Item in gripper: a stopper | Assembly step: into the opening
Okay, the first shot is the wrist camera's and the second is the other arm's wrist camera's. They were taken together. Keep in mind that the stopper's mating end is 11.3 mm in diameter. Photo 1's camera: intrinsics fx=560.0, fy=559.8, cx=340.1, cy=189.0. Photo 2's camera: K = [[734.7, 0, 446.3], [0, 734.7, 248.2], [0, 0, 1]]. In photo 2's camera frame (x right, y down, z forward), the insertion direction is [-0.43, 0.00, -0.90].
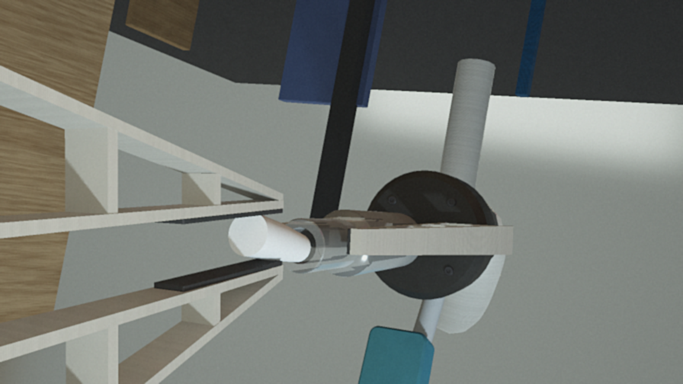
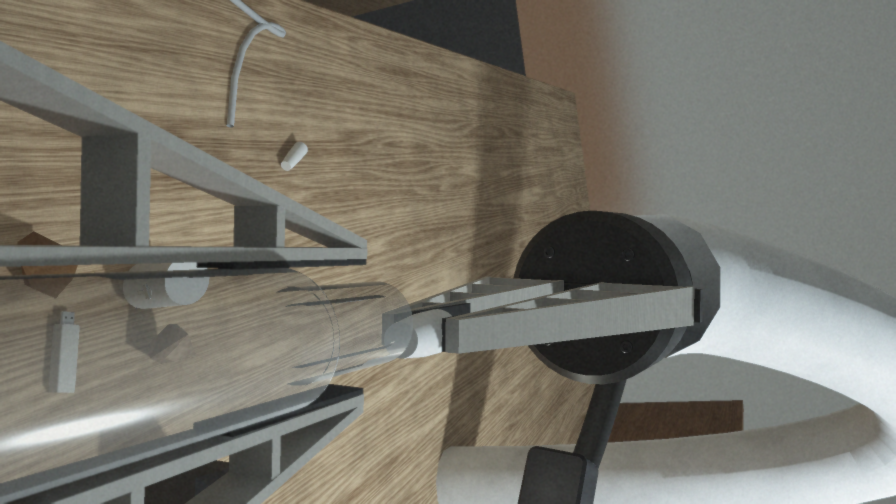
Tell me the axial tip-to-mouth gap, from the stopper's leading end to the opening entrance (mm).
10.9 mm
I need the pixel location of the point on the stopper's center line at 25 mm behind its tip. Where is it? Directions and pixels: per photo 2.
[432, 332]
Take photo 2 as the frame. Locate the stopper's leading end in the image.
[400, 340]
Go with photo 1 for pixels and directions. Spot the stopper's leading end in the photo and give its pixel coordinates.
[297, 247]
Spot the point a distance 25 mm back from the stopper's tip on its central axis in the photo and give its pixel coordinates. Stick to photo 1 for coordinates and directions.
[256, 236]
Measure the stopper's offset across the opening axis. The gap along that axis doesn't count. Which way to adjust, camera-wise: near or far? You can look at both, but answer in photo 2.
Near.
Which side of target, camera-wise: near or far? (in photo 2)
Far.
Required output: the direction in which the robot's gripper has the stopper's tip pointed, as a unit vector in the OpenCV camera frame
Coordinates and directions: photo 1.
[0.38, 0.22, 0.90]
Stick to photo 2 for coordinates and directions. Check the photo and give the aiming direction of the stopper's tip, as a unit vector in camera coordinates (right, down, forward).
[-0.28, -0.03, -0.96]
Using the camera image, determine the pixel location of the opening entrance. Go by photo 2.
[377, 322]
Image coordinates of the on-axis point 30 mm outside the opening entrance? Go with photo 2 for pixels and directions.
[436, 312]
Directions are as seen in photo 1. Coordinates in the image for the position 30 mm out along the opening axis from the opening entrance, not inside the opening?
[248, 248]
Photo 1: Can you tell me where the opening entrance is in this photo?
[299, 245]
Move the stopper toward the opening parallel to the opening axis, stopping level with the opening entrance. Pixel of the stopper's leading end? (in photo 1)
[314, 246]
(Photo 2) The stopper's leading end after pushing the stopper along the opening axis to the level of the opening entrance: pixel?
[377, 345]
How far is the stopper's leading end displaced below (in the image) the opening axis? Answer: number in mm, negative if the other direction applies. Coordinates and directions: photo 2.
5.2
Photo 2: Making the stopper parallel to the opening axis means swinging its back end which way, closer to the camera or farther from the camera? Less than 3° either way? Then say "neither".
Closer
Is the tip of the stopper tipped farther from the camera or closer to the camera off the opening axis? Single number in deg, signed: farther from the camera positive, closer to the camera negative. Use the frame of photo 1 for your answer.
3
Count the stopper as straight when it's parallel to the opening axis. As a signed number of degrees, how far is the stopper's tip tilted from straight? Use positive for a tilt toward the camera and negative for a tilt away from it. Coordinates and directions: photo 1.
-3°
